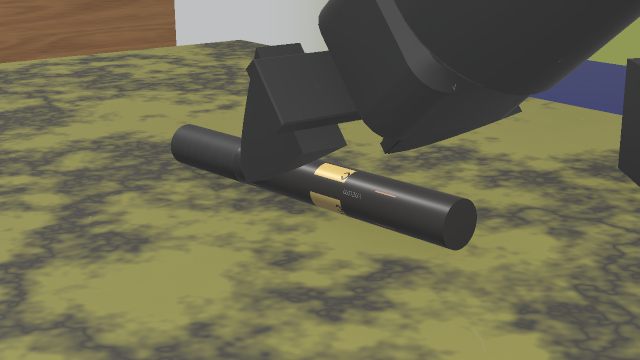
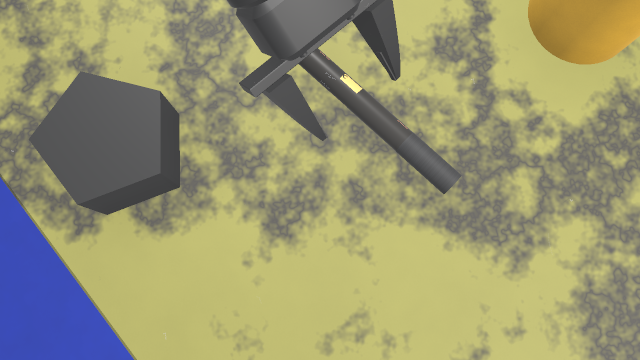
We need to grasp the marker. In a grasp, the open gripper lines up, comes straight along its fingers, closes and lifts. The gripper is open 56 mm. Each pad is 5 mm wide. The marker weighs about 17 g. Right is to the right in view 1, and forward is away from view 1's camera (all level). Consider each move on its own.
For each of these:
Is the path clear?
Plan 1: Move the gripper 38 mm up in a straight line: Yes
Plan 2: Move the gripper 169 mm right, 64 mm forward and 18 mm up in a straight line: No
